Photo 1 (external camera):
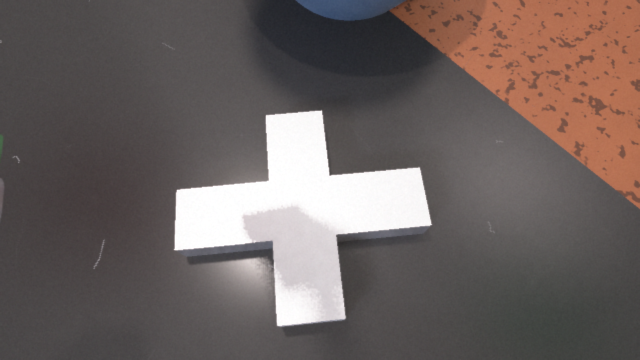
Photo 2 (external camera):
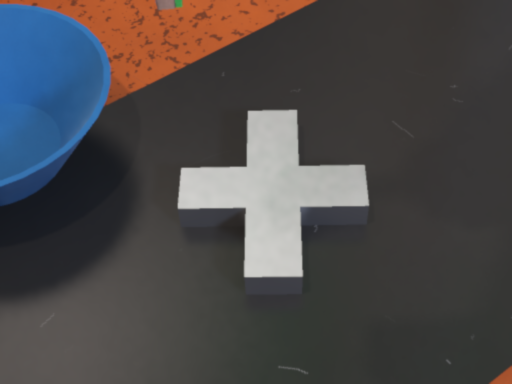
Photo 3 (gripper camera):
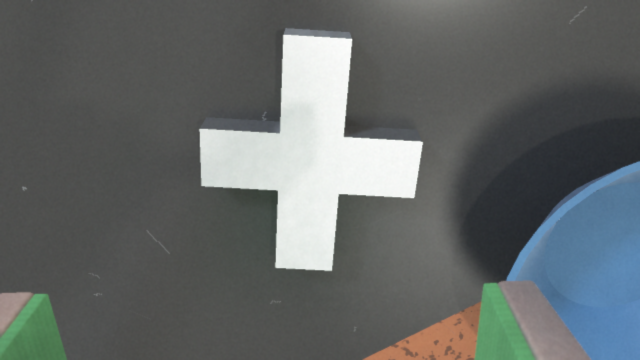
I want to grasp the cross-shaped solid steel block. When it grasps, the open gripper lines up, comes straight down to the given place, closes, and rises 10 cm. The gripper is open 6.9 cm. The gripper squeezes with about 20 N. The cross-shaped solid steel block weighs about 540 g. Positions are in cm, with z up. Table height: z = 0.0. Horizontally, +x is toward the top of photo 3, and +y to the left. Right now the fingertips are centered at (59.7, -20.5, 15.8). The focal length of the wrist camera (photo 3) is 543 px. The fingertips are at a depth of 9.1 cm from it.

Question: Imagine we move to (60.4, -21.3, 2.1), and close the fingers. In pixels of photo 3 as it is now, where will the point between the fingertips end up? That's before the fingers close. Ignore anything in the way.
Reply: (318, 87)

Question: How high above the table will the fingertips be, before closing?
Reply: 2.1 cm

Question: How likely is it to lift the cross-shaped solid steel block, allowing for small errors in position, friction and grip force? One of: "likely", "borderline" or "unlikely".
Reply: unlikely
